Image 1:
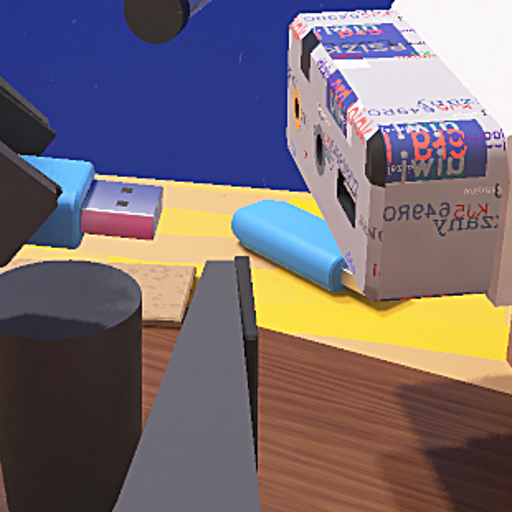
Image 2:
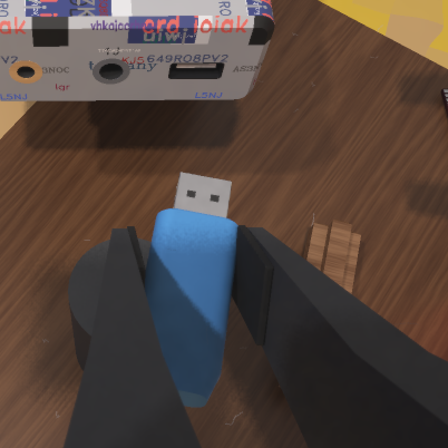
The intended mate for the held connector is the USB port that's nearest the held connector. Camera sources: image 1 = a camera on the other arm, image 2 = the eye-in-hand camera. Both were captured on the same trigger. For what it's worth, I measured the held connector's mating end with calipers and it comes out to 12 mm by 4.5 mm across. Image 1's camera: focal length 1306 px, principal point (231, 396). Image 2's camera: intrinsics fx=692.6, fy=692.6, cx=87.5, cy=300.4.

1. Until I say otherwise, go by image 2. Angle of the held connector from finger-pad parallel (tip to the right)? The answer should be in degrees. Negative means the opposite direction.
+13
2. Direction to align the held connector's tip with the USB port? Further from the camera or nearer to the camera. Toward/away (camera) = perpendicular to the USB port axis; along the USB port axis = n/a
Nearer
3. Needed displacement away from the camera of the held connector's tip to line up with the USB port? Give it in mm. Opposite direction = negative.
-0.6
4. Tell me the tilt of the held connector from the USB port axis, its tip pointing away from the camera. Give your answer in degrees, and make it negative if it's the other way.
+7
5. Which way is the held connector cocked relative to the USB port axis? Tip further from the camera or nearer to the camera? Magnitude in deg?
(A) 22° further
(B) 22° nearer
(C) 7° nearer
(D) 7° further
D
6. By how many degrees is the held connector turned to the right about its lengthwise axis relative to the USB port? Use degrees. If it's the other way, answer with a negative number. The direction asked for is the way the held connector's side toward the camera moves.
0
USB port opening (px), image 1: (346, 197)
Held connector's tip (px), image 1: (158, 213)
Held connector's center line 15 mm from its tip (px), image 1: (67, 203)
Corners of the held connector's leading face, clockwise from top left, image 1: (163, 185), (162, 210), (153, 241), (154, 216)
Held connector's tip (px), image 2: (204, 181)
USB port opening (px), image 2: (196, 70)
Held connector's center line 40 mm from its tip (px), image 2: (178, 337)
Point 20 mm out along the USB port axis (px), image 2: (202, 139)
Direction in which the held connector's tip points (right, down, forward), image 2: [0.21, -0.87, 0.44]
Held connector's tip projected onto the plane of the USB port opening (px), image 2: (194, 72)
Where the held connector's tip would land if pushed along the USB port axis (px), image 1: (345, 200)
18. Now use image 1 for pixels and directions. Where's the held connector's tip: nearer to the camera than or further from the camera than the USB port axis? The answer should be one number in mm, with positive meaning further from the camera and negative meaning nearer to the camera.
+0.6
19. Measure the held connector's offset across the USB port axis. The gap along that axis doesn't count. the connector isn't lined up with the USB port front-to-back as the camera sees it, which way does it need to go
forward, toward the camera
